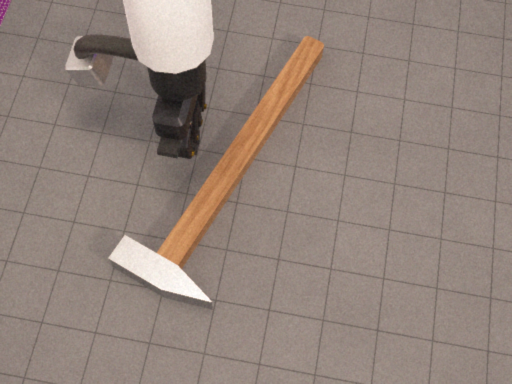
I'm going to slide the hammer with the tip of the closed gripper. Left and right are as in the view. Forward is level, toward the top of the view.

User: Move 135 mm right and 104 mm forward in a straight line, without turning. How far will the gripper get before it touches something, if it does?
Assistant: About 55 mm
